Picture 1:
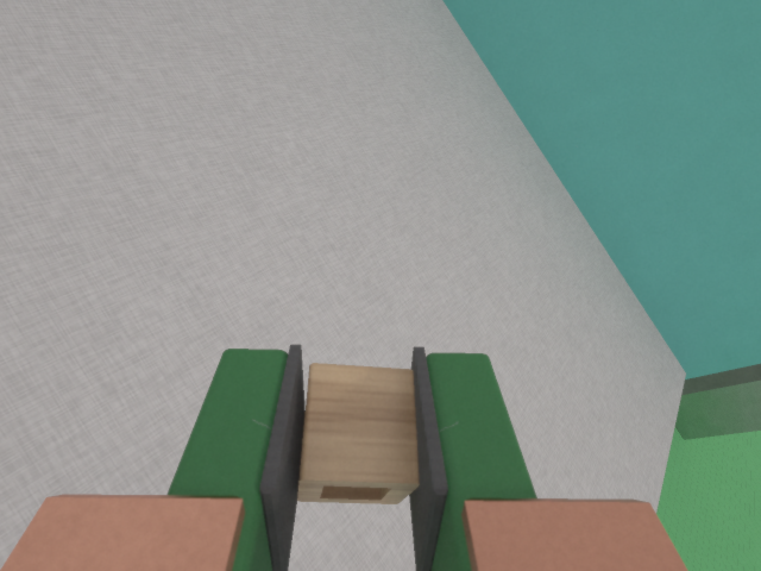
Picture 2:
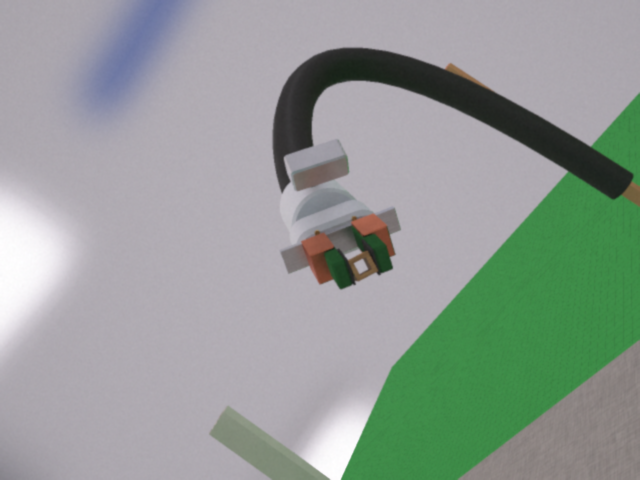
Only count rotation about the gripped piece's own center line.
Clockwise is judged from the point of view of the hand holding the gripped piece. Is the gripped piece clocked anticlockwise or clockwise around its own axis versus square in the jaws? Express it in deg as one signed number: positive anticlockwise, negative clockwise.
-6

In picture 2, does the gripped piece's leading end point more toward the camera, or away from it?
Toward
